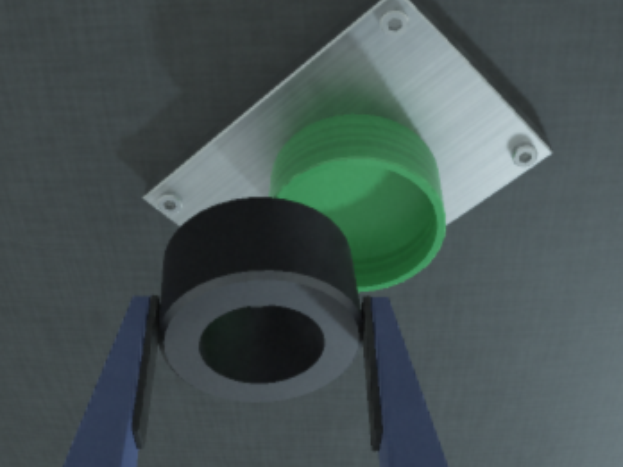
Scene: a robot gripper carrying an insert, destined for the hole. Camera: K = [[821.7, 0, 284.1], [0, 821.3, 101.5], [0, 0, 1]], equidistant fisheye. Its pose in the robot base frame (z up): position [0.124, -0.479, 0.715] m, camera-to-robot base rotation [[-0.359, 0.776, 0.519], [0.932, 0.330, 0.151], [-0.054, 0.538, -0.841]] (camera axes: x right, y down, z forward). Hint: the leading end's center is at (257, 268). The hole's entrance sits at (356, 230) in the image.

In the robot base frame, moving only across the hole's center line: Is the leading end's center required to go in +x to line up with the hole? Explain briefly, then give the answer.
Move right ≈ 20.9 mm, along [-0.35, 0.94, 0.00]
Move away from the camera ≈ 12.1 mm, along [0.94, 0.35, 0.00]
x: 20.9 × -0.35 + 12.1 × 0.94 = 4.1 mm
Answer: Yes
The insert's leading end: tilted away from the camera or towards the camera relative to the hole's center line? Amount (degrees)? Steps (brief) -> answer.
If it were straight, the insert would be seen about 44° from end-on
It's seen about 45° from end-on
Its back end leans 45 - 44 = 1° away from the camera, so its leading end points towards the camera
Answer: 1° towards
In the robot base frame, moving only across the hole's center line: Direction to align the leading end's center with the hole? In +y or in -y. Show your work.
Move right ≈ 20.9 mm, along [-0.35, 0.94, 0.00]
Move away from the camera ≈ 12.1 mm, along [0.94, 0.35, 0.00]
y: 20.9 × 0.94 + 12.1 × 0.35 = 23.9 mm
Answer: +y
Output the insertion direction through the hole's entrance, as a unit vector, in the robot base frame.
[0.00, 0.00, -1.00]
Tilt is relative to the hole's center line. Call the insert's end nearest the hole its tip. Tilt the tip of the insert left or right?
Right
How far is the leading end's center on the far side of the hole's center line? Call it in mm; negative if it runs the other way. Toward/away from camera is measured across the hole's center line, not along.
-12.1
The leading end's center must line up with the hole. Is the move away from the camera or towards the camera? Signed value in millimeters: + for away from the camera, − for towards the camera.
+12.1
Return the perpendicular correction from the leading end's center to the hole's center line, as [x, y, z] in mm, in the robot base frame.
[4.0, 23.8, 0.0]
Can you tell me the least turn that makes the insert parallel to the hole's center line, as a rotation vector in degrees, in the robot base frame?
[7, 1, 0]
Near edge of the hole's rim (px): (361, 165)
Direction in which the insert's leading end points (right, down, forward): [-0.06, -0.56, 0.83]
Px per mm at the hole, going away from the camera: 3.2
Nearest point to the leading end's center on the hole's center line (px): (357, 313)
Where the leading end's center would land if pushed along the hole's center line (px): (267, 186)
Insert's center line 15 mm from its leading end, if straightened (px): (251, 323)
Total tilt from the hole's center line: 7°
